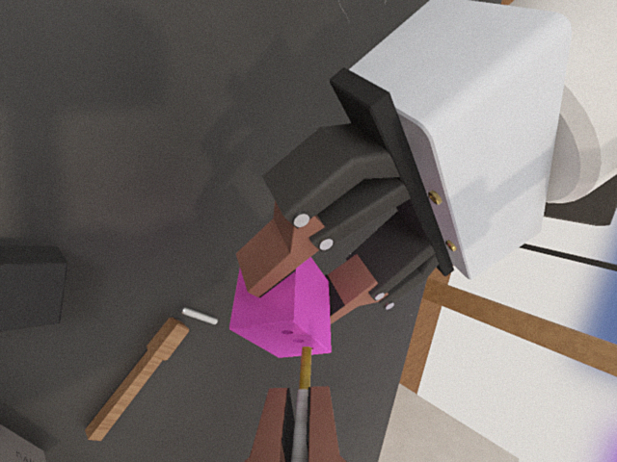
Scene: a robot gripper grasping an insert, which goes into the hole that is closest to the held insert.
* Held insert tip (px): (306, 347)
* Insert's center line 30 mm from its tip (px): (301, 449)
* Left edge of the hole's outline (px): (292, 340)
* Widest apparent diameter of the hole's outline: 11 px
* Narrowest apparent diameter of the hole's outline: 3 px
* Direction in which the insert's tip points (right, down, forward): [0.05, -0.79, 0.62]
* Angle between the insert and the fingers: 29°
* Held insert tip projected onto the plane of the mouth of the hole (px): (306, 341)
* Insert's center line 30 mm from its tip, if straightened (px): (305, 449)
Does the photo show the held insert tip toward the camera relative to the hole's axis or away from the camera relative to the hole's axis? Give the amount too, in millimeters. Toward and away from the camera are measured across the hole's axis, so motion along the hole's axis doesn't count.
Away, 0.1 mm
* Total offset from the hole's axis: 3.1 mm
